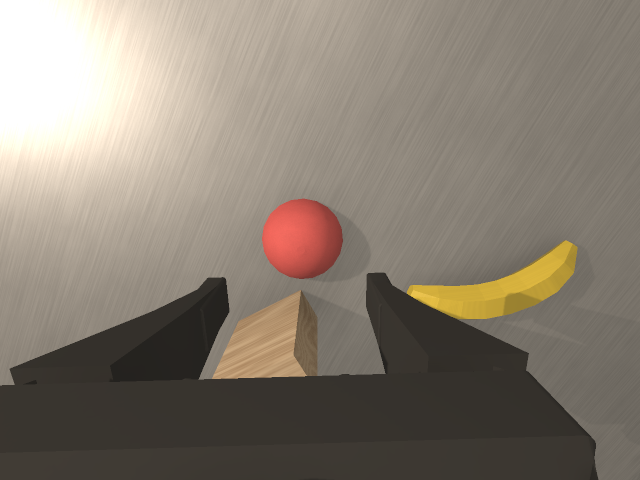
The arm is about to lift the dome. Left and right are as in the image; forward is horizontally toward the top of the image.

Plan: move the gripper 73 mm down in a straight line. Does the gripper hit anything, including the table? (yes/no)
no
